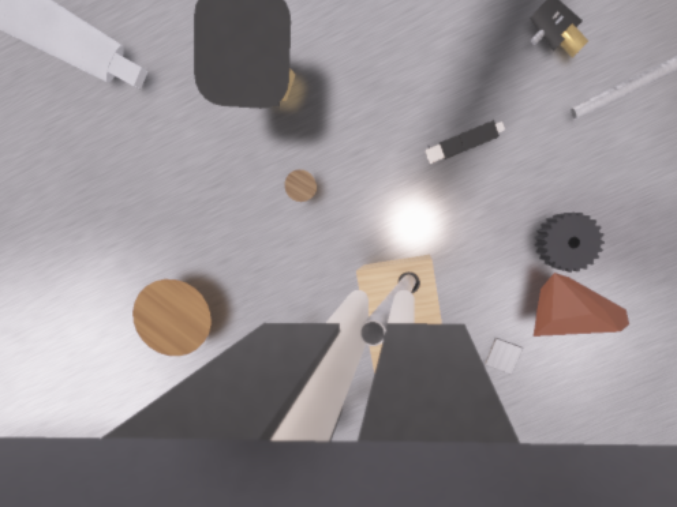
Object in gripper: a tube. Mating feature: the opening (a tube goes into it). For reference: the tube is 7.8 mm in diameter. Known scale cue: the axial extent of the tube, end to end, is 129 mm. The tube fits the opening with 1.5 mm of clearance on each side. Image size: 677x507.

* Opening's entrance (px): (408, 283)
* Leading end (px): (408, 281)
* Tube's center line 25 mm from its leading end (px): (404, 287)
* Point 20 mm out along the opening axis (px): (408, 288)
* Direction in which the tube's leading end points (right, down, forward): [0.10, -0.16, 0.98]
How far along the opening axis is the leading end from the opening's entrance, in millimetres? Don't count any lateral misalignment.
Can't tell exactly from nearly end-on: probably 0 to 22 mm. A look from the side would help.
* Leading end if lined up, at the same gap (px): (408, 284)
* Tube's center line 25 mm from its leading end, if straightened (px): (408, 287)
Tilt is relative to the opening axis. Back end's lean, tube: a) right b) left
b
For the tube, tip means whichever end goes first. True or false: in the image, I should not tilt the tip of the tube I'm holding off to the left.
False
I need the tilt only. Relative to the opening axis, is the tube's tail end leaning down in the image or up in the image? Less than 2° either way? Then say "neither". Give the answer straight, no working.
neither
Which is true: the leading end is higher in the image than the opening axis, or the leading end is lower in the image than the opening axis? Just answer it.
Higher
